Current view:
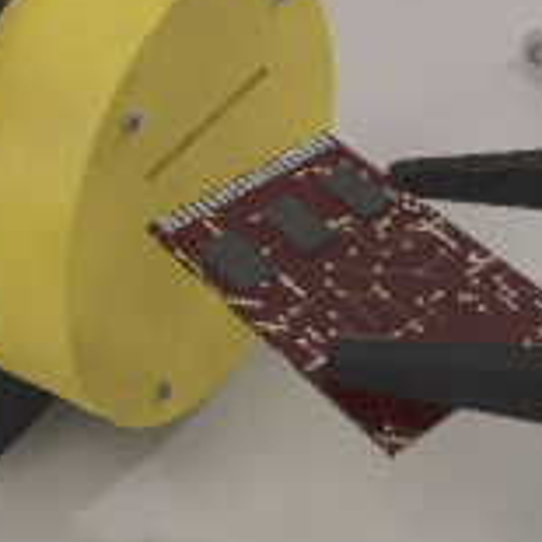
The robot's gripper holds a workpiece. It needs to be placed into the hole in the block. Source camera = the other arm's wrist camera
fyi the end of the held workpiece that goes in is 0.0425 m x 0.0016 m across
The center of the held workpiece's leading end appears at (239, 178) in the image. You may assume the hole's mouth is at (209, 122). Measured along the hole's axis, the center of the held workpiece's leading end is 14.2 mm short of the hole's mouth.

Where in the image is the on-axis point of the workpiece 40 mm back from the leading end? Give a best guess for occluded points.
(405, 314)
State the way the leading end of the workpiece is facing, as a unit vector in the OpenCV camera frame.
[-0.60, -0.48, 0.64]
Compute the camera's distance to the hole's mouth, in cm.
24.1 cm
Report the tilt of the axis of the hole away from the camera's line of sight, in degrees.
61°
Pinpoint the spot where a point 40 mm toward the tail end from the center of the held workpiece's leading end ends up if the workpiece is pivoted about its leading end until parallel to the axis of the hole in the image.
(450, 247)
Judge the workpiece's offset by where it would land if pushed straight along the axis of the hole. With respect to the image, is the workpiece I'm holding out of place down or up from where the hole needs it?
down
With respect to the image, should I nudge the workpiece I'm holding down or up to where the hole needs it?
up
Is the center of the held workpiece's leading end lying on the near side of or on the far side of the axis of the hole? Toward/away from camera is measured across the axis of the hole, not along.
near side
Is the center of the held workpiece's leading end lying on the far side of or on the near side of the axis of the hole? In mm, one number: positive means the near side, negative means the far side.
9
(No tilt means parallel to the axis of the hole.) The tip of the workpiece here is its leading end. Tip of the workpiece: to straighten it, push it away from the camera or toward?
Toward
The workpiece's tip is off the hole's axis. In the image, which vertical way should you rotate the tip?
Down
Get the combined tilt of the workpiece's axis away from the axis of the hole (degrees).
19°
